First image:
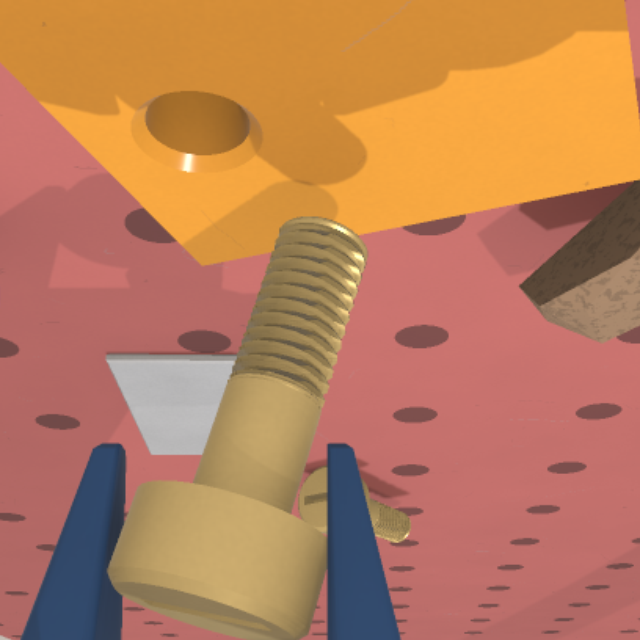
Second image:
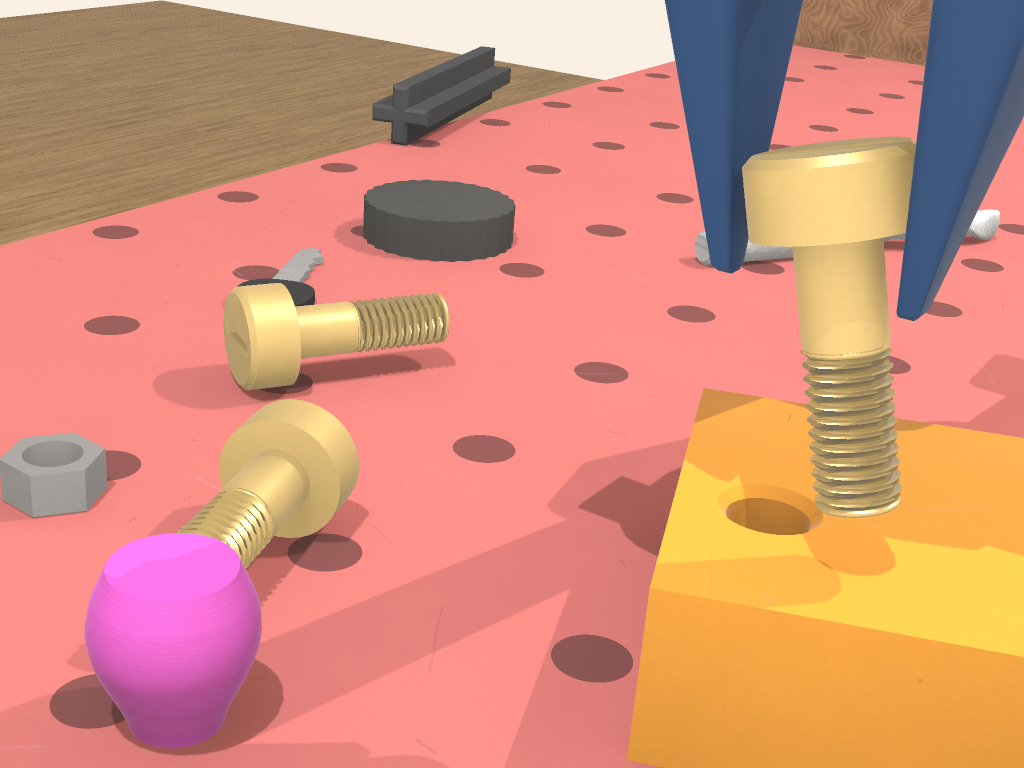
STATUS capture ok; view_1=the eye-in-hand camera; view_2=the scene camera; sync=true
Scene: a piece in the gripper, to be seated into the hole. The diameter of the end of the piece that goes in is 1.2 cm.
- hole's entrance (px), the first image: [197, 134]
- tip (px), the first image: [324, 242]
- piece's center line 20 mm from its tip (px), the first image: [279, 381]
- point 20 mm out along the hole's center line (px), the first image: [189, 280]
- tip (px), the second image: [858, 504]
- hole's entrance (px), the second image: [769, 508]
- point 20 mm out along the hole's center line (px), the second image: [790, 387]
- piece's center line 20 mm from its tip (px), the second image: [847, 362]
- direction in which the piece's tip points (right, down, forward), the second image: [0.13, 0.96, 0.23]
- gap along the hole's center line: 9.9 mm
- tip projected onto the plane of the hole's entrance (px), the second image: [846, 566]
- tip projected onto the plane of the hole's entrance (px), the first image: [324, 176]
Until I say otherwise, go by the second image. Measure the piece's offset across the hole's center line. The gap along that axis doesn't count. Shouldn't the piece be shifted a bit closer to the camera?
No
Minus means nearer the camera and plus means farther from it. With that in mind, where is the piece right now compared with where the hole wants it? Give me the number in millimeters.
-12.9 mm
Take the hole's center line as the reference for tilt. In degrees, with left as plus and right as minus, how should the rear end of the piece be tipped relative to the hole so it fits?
-14°
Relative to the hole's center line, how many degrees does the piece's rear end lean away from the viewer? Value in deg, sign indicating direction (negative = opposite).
6
